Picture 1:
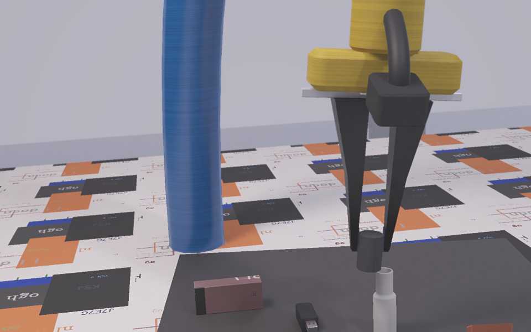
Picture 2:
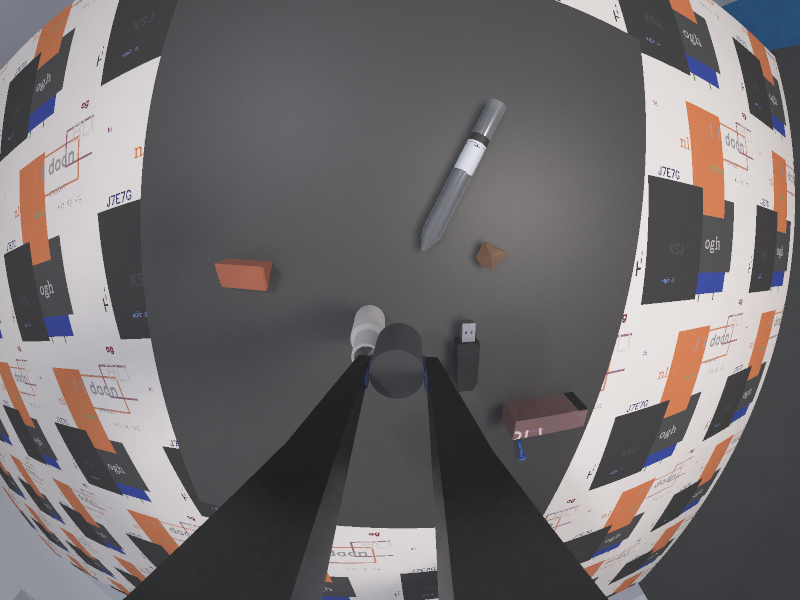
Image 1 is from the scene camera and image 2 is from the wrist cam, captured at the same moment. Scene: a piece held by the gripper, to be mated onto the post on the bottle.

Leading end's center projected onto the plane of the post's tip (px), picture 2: (398, 338)
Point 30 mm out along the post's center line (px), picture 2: (362, 392)
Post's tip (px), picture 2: (366, 357)
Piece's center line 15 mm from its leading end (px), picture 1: (370, 249)
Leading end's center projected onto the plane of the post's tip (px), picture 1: (368, 276)
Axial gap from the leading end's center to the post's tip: 7 mm
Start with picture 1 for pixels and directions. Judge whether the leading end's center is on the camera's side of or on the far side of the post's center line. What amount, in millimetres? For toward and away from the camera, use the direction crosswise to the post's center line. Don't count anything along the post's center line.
12 mm to the camera's side
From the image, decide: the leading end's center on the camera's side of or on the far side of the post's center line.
Camera's side
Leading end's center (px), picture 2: (399, 344)
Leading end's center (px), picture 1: (368, 268)
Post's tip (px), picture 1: (384, 270)
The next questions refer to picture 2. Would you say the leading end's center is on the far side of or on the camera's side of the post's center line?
Camera's side
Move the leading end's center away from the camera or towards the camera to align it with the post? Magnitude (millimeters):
9 mm away
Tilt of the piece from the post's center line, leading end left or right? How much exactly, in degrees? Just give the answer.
5° right
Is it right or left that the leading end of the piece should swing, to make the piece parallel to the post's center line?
Left
